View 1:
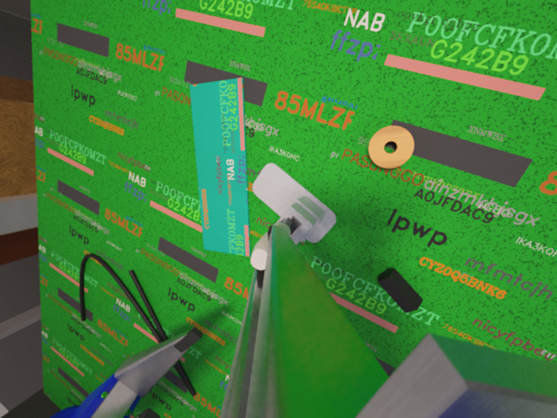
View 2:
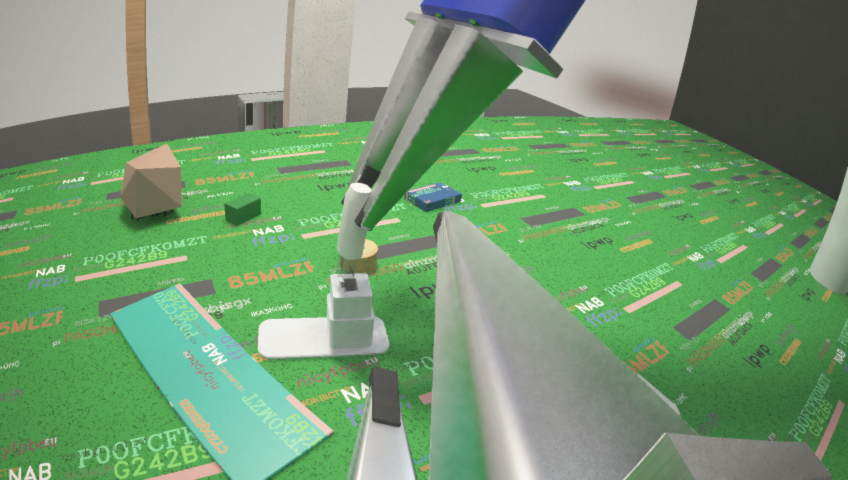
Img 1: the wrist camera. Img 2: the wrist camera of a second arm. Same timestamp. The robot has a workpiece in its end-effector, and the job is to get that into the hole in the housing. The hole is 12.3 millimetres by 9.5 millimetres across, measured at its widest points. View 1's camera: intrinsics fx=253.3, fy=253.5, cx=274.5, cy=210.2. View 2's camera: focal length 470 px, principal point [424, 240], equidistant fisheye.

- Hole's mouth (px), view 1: [292, 226]
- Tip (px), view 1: [285, 226]
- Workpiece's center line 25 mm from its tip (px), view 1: [275, 238]
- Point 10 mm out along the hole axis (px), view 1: [287, 230]
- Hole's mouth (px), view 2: [350, 284]
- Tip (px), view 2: [345, 274]
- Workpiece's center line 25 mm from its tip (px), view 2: [352, 237]
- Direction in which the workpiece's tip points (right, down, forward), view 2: [-0.22, 0.87, 0.44]
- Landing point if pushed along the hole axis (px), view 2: [345, 284]
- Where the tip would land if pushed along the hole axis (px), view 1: [288, 223]
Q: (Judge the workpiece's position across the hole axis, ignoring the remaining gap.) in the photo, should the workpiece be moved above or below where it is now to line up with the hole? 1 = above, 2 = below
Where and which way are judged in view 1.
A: 2
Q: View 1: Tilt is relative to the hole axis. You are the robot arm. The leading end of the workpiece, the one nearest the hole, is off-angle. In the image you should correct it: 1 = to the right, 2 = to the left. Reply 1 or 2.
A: 1
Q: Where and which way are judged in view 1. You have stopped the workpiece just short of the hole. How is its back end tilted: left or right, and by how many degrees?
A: Right, 6°
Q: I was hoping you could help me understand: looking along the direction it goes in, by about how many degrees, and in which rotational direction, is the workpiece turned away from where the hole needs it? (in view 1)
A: 13° counterclockwise
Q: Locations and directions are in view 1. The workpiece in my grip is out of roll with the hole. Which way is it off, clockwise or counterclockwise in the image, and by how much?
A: Counterclockwise, by 13°.
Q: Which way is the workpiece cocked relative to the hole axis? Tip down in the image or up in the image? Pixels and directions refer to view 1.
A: Up
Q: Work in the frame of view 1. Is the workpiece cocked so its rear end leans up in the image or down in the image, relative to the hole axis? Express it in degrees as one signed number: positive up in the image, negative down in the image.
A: -3
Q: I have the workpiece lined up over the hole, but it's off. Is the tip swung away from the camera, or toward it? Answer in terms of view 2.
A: Toward the camera.
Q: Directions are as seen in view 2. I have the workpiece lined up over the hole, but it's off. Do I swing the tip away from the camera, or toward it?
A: Away from the camera.
